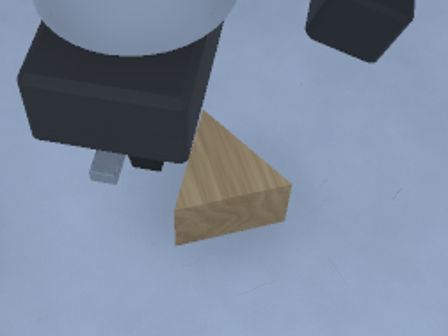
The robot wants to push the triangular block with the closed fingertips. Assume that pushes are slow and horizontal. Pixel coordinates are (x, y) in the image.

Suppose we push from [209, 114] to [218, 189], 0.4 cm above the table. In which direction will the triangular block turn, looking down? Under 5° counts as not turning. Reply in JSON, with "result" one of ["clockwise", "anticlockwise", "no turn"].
{"result": "anticlockwise"}
